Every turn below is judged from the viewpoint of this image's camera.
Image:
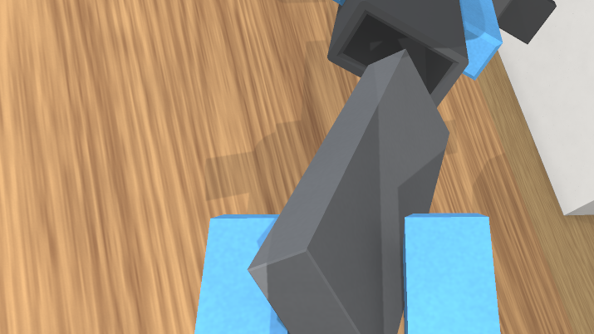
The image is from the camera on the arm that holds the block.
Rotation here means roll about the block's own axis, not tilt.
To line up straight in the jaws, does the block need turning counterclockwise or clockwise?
clockwise
